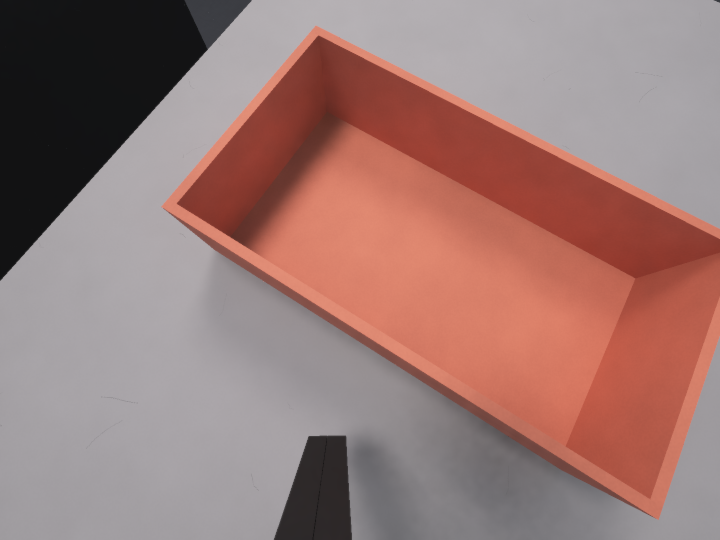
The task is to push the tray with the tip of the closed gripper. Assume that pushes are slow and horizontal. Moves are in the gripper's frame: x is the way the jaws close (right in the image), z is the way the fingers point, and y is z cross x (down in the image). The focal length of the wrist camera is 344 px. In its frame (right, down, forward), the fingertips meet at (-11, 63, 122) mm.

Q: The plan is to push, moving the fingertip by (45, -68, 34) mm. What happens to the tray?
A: It slides along with almost no turn.

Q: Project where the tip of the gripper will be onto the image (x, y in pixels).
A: (438, 245)

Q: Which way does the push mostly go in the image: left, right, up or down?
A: up

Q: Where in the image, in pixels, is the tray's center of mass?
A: (434, 252)
